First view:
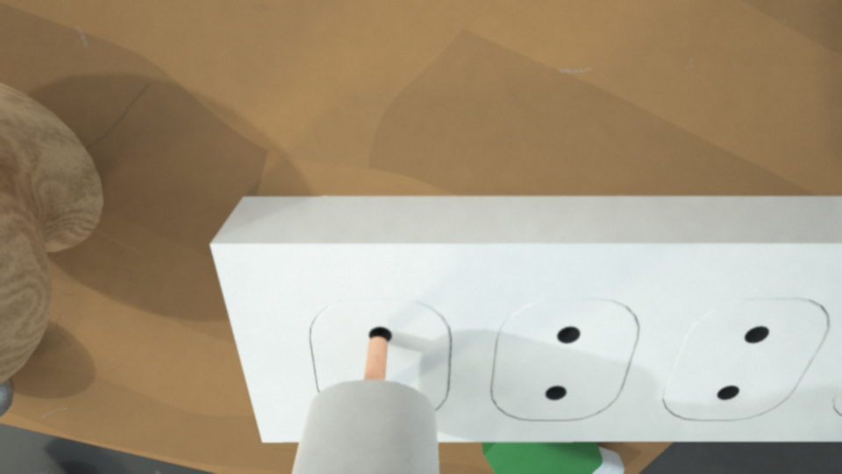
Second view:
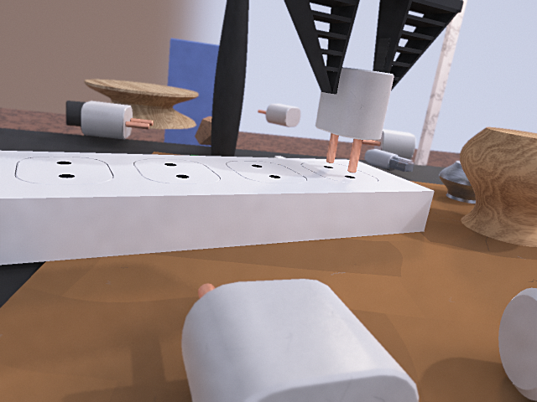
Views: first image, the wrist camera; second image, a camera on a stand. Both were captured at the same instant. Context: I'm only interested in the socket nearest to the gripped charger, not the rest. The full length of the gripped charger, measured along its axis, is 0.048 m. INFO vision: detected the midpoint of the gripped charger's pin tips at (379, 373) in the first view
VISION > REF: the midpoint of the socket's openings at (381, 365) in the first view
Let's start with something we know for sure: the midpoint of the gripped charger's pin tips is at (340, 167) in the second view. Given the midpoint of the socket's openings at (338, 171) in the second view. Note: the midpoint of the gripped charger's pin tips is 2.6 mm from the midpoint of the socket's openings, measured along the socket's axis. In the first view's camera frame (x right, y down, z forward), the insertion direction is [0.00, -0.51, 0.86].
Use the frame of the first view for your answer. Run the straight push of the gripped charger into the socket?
Yes. It's lined up and straight, so push it straight in.
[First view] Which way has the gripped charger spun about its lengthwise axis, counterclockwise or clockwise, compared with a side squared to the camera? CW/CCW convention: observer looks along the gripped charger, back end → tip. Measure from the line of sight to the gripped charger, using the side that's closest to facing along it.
counterclockwise
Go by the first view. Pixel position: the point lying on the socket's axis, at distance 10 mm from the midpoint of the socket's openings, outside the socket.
(379, 400)
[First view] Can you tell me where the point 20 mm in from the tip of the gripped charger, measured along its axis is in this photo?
(373, 452)
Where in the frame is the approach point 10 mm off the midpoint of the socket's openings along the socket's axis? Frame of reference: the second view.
(342, 152)
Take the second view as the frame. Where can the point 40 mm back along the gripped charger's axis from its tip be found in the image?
(355, 87)
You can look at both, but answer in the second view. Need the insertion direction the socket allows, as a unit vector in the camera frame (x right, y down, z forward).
[-0.13, 0.95, 0.30]
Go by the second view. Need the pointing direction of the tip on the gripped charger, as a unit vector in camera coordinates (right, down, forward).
[-0.13, 0.95, 0.29]
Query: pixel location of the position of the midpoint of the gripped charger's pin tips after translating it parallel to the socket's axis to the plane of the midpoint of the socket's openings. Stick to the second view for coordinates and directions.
(339, 172)
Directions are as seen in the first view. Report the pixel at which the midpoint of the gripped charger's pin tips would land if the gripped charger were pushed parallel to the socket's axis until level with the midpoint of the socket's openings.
(380, 365)
